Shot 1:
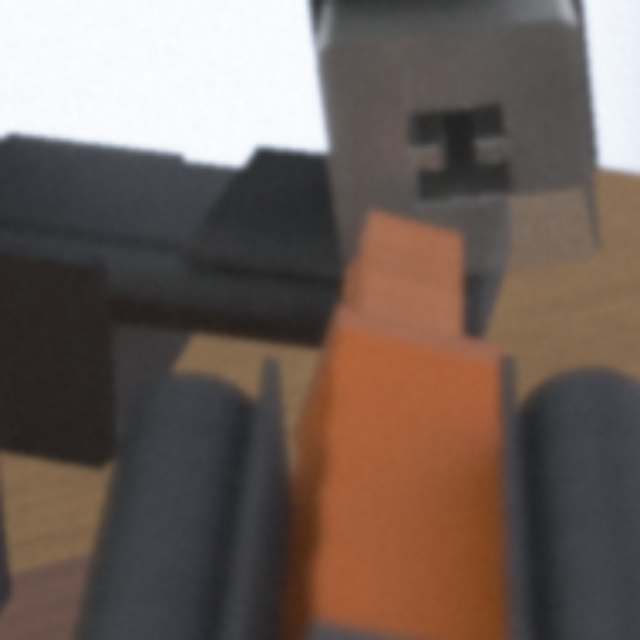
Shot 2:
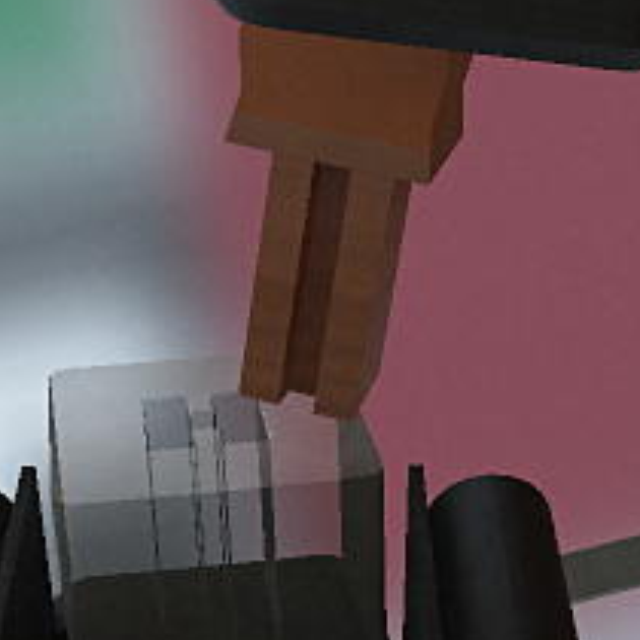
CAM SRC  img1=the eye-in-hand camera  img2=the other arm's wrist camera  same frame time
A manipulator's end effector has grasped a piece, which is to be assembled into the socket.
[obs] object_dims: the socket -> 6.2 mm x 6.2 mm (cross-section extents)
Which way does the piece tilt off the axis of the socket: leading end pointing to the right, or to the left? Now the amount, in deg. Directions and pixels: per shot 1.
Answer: right, 1°
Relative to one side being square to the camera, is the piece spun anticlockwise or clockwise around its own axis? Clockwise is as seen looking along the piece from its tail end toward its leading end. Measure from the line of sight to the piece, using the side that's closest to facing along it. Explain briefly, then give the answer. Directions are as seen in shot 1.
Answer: Across its leading end, its midline runs from (357, 245) to (447, 268)
Square to the camera, that would run from (355, 254) to (449, 259)
So it's rolled about 15° clockwise
=> clockwise
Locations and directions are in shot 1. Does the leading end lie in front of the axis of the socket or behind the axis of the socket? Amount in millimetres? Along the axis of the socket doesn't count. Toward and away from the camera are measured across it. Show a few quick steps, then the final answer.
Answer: Shot 1: leading end at (402, 257), socket at (459, 155)
Shot 2: leading end at (309, 388), socket at (204, 419)
Let g be the gap along the axis, d the offset away from shot 1's camera, and s the offset to the right in shot 1
s ≈ -3.7 mm
In shot 1 it looks 6.2 mm out along the axis: 0.36 g + 0.93 d + 0.04 s = 6.2
In shot 2 it looks 1.2 mm out along the axis: 0.9 g - 0.01 d + 0.44 s = 1.2
Solving: g = 3.2 mm, d = 5.6 mm
=> behind, 5.6 mm
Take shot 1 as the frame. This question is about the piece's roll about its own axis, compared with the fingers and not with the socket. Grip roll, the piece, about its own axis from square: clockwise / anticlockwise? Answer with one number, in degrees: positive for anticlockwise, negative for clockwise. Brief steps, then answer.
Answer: Across its leading end, its midline runs from (357, 245) to (447, 268)
Square in the fingers, that would run from (355, 257) to (449, 256)
So it's rolled about 19° clockwise
=> -19
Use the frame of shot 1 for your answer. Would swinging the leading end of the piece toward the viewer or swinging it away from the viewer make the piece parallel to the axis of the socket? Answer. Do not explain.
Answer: away
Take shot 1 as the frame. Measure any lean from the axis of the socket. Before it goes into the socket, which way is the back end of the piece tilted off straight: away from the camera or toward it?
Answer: The back end is tilted 10° away from the camera.
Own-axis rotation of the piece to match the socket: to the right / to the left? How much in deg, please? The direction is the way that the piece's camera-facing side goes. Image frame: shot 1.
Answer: left, 24°
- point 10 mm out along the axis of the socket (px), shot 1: (463, 217)
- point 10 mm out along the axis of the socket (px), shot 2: (192, 243)
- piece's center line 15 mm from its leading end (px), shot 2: (354, 104)
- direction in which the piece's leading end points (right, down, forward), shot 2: [-0.14, 0.97, 0.21]
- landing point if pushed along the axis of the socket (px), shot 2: (312, 444)
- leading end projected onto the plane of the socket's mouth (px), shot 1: (402, 236)
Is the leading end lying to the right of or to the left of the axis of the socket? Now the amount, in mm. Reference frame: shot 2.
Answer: right, 5.5 mm
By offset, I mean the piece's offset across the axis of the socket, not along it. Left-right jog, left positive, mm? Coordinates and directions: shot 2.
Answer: 5.5 mm
